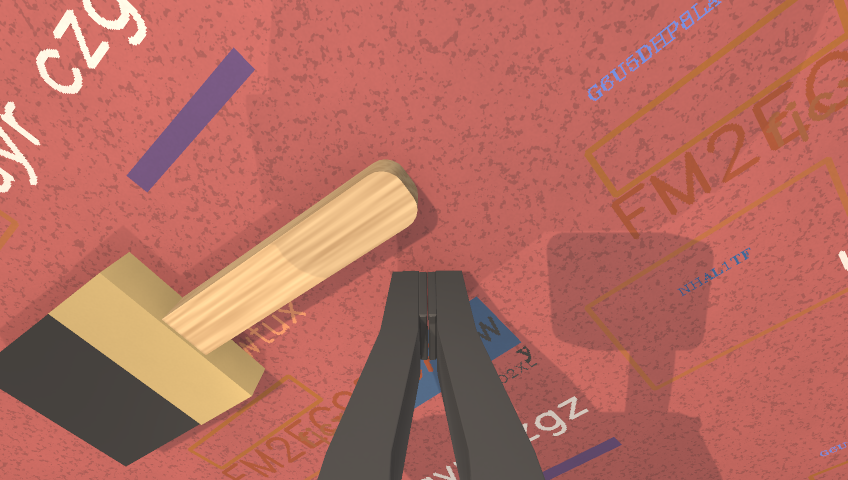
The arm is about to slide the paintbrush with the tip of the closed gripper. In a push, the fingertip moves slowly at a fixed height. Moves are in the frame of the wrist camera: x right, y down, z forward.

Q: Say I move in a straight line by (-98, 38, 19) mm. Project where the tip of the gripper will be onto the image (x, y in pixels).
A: (167, 388)

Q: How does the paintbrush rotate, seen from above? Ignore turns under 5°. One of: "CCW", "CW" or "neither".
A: CW

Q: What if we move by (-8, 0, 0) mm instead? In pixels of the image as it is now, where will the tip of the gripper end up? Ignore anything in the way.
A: (403, 294)

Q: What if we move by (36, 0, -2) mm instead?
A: (538, 295)
